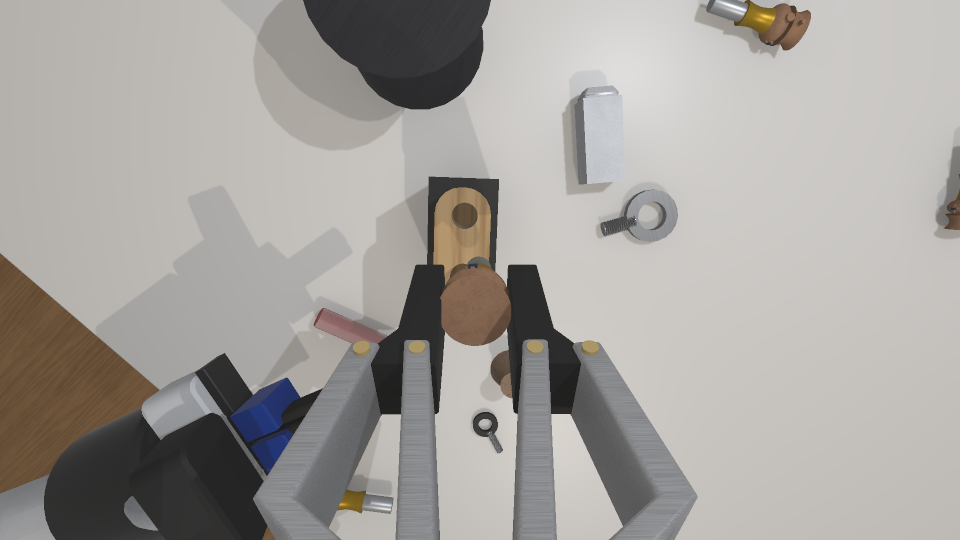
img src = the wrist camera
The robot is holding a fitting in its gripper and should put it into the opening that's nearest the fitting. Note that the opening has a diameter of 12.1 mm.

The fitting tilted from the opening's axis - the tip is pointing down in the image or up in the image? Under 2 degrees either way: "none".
up
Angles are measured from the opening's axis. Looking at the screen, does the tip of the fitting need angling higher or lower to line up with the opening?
Lower
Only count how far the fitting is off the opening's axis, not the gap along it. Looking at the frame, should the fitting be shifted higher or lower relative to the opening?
Lower
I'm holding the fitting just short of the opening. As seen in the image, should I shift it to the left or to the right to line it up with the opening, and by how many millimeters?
To the left, 7 mm
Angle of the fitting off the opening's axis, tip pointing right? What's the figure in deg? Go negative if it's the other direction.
3
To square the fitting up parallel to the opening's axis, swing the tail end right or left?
right
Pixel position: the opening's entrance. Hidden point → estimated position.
(462, 276)
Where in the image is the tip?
(478, 268)
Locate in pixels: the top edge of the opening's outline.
(462, 263)
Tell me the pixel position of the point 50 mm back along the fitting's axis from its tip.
(475, 304)
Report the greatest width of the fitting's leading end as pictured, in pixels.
23 px
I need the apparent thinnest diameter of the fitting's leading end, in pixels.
23 px
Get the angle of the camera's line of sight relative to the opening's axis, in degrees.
10 degrees
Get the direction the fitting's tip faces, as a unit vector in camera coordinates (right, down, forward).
[0.02, -0.24, 0.97]
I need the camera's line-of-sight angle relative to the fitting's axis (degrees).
14 degrees
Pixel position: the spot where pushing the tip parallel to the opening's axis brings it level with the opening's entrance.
(477, 262)
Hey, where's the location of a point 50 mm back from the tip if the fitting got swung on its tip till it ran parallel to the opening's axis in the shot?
(482, 293)
